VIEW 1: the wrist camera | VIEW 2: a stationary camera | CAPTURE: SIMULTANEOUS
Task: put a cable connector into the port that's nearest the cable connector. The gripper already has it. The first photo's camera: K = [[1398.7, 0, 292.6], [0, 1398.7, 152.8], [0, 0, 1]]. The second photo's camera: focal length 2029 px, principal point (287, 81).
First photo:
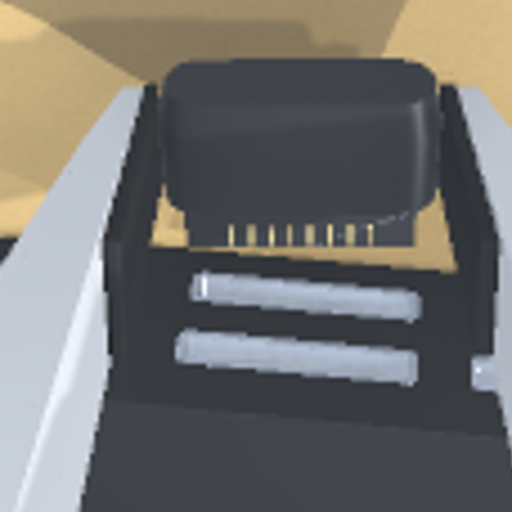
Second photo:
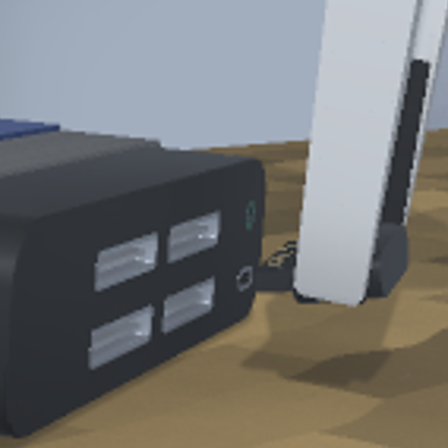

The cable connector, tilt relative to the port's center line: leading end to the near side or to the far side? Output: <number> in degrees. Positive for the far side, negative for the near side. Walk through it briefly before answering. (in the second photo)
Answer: If it were straight, the cable connector would be seen about 75° from end-on
It's seen about 76° from end-on
Its tail end leans 76 - 75 = 1° to the far side, so its leading end points to the near side
Final answer: -1
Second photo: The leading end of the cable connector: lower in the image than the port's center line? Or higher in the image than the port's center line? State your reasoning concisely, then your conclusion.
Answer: Leading end at (271, 266), port at (194, 236)
Gap along the axis ≈ 16.7 mm
Pushed straight in, it lands at (194, 257)
Its miss has a component of 21.4 px toward the bottom of the picture
Scale that way ≈ 4.78 px/mm
Offset = 21.4 / 4.78 = 4.5 mm
Final answer: Lower
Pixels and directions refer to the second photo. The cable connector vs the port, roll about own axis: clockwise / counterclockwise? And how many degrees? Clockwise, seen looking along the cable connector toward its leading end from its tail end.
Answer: Counterclockwise, 5°
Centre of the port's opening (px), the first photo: (296, 356)
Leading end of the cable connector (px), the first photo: (300, 237)
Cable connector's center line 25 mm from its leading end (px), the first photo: (300, 88)
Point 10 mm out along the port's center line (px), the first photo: (300, 297)
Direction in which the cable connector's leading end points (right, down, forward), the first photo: [0.01, 0.78, 0.63]
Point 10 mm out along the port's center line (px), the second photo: (240, 241)
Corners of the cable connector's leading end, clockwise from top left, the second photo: (252, 273), (286, 241), (288, 260), (254, 293)
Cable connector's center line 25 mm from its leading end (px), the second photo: (390, 260)
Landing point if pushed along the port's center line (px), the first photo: (294, 335)
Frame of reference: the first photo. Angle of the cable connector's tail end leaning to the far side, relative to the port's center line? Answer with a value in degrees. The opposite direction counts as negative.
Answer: -9
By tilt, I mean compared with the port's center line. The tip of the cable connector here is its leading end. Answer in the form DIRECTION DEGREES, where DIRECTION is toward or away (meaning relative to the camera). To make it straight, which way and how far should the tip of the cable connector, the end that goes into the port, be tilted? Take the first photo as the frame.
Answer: toward 9
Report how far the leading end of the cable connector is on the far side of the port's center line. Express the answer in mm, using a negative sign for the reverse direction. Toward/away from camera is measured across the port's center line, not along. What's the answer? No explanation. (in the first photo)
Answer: 4.7
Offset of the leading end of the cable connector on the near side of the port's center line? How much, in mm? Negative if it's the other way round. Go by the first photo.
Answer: -4.7
